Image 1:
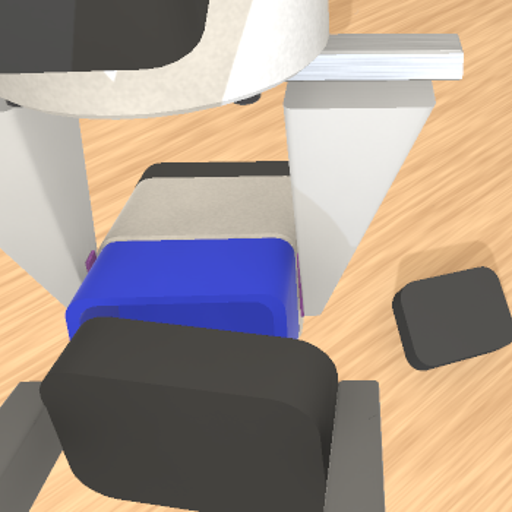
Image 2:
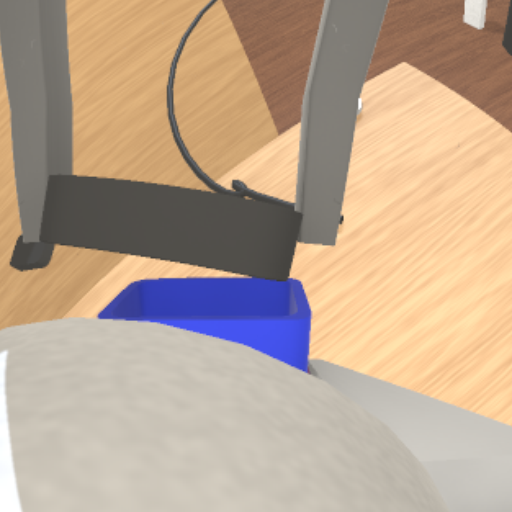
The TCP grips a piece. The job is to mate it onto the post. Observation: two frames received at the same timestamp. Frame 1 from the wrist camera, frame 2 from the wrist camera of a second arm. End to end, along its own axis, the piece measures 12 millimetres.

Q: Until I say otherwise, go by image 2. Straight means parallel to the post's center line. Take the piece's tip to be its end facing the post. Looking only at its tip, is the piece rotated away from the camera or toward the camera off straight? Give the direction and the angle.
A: Toward the camera, 7°
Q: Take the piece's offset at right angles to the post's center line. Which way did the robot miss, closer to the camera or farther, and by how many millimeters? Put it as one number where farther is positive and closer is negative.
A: +2.2 mm
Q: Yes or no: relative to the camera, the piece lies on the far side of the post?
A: Yes
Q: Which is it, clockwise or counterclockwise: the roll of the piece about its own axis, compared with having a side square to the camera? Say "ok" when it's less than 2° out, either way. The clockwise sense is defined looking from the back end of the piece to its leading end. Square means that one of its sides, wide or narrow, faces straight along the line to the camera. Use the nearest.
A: clockwise
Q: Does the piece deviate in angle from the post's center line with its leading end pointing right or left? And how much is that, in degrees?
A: 14° left
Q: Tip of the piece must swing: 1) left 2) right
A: 2
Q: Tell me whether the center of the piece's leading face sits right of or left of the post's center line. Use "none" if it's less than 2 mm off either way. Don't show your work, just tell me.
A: left
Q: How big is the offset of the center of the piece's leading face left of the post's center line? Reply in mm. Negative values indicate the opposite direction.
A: 7.4
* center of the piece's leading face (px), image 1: (214, 392)
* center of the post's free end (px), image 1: (182, 357)
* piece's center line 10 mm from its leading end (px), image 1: (192, 442)
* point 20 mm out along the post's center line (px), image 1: (155, 438)
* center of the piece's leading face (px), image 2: (169, 253)
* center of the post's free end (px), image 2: (207, 294)
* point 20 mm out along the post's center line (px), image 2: (204, 198)
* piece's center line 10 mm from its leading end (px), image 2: (178, 205)
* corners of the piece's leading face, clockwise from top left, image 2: (23, 241), (95, 236), (277, 269), (292, 285)
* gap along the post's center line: 9.0 mm
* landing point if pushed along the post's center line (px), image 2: (172, 294)
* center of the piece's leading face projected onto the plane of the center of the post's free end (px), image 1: (222, 359)
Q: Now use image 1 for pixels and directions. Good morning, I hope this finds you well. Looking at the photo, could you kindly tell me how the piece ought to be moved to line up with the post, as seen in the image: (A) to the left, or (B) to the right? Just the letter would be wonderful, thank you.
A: A
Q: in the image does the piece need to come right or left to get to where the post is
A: left
